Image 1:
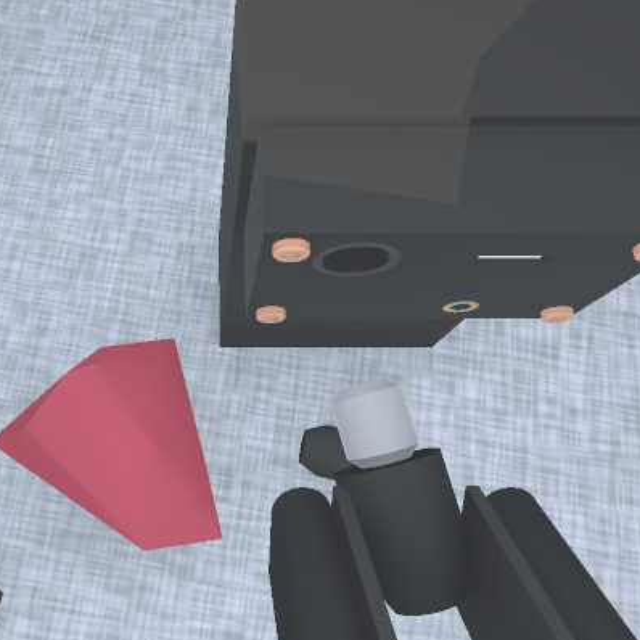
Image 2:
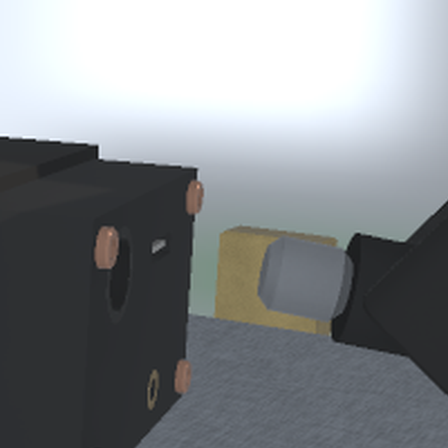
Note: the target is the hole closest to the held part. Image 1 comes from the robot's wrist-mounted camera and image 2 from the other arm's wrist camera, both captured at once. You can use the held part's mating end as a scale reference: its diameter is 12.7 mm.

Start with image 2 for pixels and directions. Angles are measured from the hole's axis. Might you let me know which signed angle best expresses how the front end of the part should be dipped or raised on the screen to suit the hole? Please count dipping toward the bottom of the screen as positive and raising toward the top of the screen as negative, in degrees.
+6°

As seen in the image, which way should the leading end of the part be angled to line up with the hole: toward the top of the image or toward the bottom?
bottom

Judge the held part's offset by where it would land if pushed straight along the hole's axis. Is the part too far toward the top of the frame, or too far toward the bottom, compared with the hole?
Too far toward the top

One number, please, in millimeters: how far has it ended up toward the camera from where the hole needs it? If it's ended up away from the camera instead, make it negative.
+2.2 mm

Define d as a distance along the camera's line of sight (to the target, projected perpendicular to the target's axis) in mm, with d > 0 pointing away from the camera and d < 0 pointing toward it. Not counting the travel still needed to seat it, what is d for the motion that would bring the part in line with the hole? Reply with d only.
2.2

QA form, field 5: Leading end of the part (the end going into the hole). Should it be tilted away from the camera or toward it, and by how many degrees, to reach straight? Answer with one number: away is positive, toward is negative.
16°
